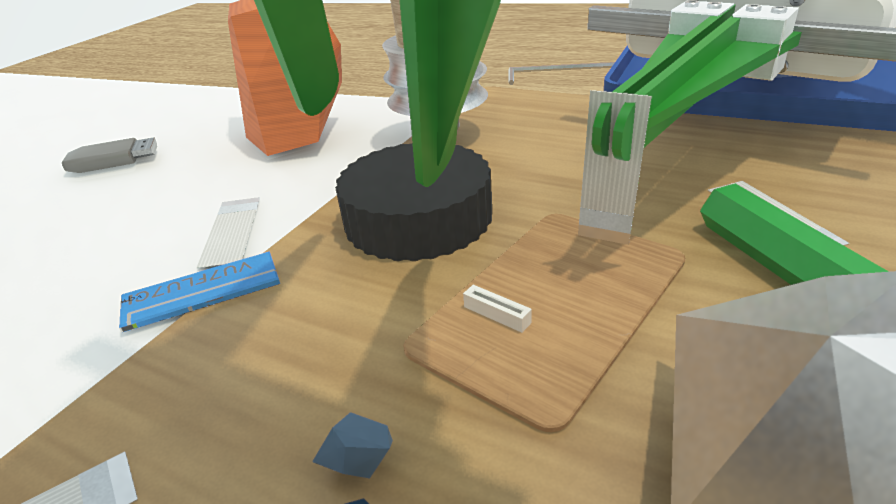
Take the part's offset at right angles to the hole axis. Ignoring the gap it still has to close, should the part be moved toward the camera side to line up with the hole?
Yes
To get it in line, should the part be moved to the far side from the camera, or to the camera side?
To the camera side, 28 mm.
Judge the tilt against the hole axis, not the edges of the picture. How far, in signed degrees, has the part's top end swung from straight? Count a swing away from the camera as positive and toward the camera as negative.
-2°
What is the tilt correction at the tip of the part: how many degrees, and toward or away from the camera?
2° toward the camera
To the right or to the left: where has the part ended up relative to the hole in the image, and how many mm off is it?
To the right, 30 mm
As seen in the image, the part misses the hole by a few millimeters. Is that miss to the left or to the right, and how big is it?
To the right, 30 mm
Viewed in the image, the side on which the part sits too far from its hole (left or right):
Right
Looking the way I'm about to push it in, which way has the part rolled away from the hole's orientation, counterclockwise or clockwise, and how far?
Counterclockwise, 14°.
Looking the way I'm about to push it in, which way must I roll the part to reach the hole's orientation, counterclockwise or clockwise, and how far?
Clockwise, 14°.
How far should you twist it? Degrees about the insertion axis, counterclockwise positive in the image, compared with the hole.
-14
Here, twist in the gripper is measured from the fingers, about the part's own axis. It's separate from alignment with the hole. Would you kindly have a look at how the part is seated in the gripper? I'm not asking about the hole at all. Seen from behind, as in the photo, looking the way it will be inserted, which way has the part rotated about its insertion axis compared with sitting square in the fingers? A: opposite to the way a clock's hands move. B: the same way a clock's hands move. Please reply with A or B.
A
